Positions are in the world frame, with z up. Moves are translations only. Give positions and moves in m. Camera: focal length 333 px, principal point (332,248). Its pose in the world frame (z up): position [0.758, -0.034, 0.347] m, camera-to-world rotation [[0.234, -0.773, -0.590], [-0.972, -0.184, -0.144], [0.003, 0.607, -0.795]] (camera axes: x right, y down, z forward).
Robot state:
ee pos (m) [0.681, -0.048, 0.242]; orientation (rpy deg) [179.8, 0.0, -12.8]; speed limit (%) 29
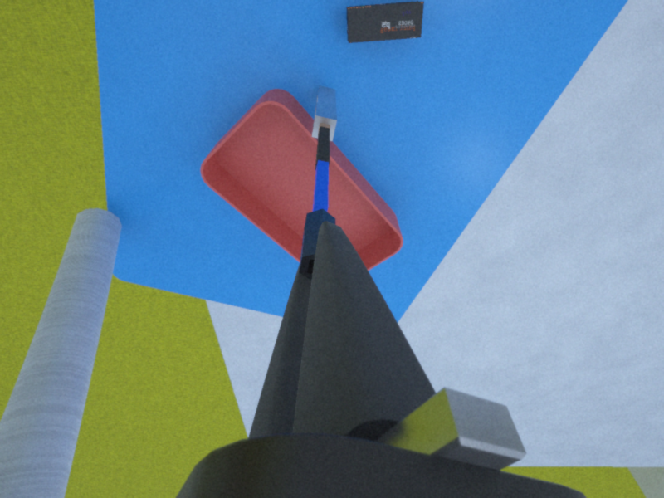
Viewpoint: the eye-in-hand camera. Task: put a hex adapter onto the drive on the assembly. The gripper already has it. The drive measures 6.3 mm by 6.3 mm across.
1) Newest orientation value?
[179.8, 0.0, -12.8]
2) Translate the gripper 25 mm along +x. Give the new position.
[0.706, -0.048, 0.242]
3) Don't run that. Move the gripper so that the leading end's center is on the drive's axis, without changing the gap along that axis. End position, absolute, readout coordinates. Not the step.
[0.681, -0.048, 0.242]
